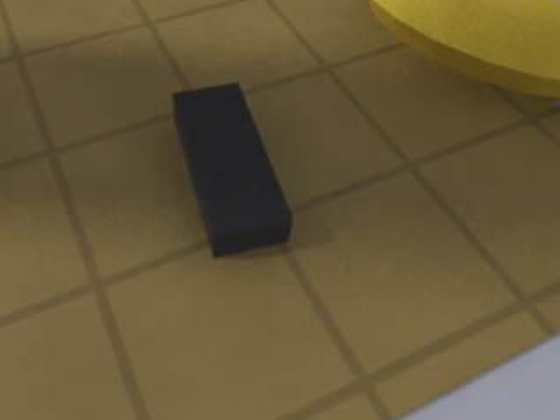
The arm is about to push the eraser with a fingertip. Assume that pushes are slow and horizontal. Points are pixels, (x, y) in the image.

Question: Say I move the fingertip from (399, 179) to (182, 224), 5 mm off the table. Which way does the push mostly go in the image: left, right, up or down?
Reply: left

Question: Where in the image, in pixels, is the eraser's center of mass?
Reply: (226, 163)

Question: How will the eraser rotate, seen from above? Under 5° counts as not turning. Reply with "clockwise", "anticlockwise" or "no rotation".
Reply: clockwise
